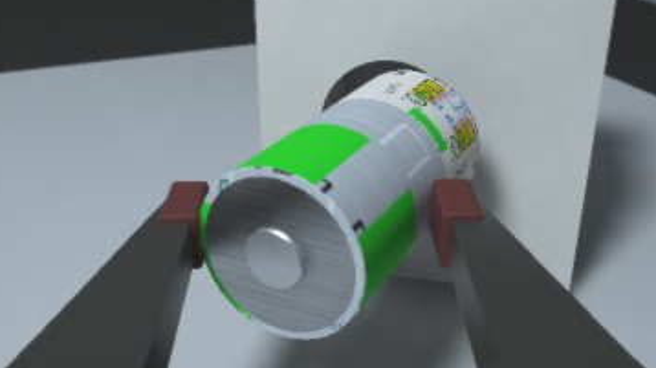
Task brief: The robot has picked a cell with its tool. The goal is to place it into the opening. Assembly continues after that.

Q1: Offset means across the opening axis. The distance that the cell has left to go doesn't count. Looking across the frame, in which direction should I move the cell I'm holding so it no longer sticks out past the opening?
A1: To the left.

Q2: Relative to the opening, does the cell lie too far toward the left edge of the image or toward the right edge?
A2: It lies too far toward the right edge.
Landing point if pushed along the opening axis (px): (416, 122)
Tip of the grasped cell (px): (410, 139)
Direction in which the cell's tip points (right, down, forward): [0.48, -0.39, 0.79]
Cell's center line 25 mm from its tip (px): (365, 179)
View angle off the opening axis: 22°

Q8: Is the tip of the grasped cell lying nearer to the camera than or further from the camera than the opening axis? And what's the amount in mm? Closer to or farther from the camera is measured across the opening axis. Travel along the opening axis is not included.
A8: 3.5 mm nearer

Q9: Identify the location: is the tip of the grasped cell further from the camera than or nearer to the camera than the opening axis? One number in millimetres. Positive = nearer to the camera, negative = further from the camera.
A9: 3.5

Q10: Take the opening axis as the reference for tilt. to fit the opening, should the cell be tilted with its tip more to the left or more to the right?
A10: left

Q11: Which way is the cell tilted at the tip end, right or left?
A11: Right
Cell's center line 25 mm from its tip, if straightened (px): (396, 185)
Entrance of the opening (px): (387, 126)
